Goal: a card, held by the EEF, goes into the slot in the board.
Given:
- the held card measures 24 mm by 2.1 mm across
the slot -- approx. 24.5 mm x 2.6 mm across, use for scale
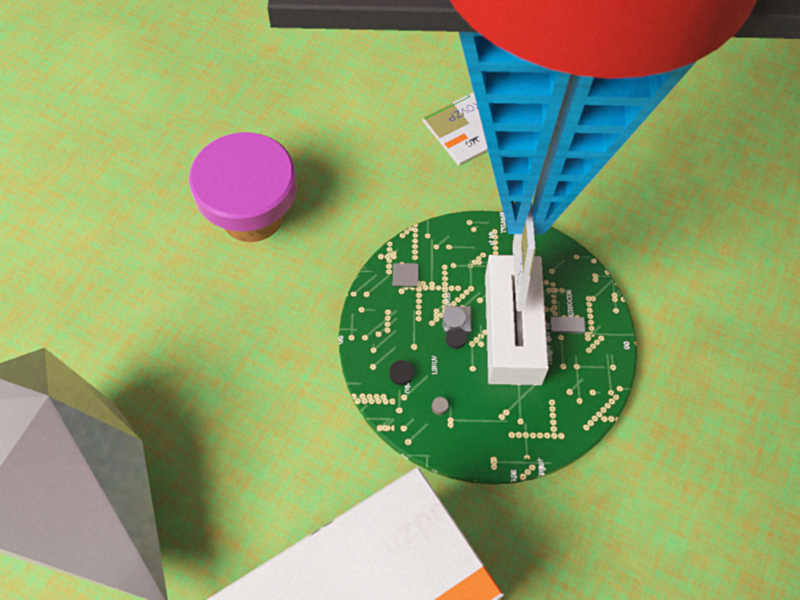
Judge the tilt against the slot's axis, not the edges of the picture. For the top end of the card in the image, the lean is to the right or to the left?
left

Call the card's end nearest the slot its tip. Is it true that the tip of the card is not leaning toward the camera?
No

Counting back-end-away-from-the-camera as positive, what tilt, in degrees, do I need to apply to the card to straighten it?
-5.0 degrees

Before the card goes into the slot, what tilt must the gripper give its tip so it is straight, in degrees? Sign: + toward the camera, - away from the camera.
-5.0°

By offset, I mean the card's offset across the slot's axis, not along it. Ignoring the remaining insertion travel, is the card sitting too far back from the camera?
Yes.

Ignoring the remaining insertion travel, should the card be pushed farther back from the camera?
No.

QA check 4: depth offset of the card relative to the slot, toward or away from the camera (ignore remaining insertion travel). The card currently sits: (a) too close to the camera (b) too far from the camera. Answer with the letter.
b

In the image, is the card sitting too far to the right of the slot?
No

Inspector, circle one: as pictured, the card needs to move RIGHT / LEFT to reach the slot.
Right
